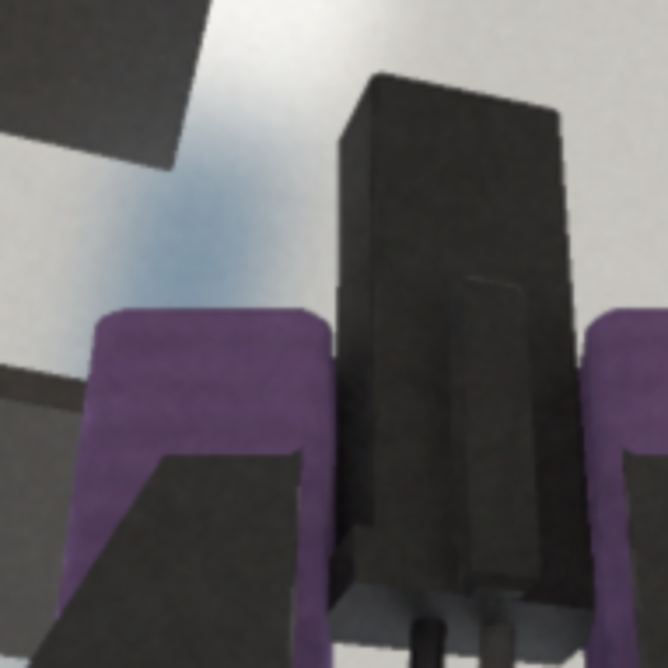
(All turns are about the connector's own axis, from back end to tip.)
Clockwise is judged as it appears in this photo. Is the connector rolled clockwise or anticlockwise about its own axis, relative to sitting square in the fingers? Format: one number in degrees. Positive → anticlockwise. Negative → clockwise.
-19
